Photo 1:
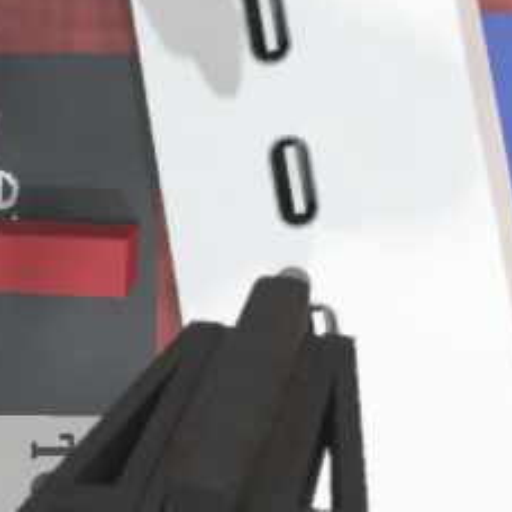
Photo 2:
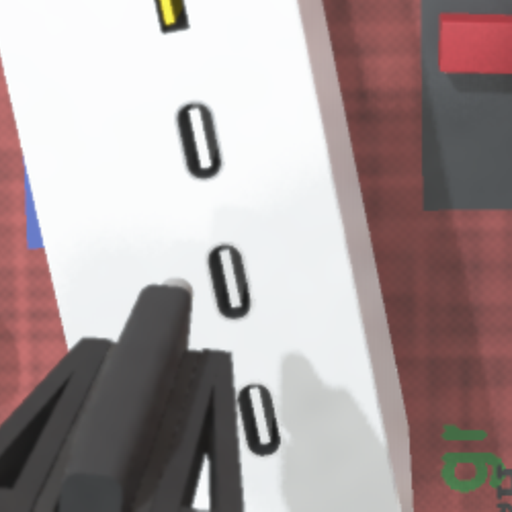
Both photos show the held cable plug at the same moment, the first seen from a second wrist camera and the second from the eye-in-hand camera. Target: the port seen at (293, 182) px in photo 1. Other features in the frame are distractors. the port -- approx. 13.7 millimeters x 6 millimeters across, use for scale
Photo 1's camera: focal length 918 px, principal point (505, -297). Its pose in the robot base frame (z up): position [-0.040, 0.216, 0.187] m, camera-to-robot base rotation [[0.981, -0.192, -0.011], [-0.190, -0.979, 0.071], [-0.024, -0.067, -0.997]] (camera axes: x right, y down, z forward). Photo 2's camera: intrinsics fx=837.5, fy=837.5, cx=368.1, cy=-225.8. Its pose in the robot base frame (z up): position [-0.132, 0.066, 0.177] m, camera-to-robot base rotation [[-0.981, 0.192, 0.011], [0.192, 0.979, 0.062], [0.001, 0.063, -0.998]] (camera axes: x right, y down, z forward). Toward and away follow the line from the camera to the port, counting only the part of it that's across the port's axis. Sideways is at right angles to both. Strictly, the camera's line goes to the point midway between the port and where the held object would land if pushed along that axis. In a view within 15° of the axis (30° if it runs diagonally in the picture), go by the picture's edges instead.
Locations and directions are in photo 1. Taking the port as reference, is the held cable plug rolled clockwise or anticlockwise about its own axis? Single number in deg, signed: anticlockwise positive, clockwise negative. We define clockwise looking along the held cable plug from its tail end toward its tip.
-16
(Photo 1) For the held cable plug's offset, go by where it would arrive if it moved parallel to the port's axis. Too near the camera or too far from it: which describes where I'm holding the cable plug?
Too far from it.
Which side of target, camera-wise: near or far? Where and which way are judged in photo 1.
Far.
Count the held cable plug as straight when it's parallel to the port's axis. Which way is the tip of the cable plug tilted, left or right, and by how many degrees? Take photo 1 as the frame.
Left, 2 degrees
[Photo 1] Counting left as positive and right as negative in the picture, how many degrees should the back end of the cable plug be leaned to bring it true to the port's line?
2°
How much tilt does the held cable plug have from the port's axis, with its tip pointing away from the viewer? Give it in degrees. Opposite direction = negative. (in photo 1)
-3
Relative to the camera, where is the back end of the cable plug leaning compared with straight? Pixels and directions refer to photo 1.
Away from the camera
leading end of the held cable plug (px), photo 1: (290, 312)
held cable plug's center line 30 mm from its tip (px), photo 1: (220, 501)
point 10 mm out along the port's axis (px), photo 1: (276, 212)
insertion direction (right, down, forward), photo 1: [0.02, 0.07, 1.00]
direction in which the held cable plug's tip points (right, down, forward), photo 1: [0.01, 0.00, 1.00]
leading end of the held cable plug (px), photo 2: (173, 319)
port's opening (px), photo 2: (229, 281)
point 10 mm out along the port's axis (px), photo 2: (219, 322)
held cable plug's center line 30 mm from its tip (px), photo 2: (110, 488)
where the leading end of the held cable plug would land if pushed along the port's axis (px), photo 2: (200, 236)
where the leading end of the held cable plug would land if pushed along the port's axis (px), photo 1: (323, 236)
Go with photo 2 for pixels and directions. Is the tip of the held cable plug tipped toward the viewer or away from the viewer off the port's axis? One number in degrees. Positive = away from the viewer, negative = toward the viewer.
3
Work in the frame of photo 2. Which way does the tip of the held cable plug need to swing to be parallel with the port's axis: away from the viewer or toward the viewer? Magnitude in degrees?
toward, 3 deg
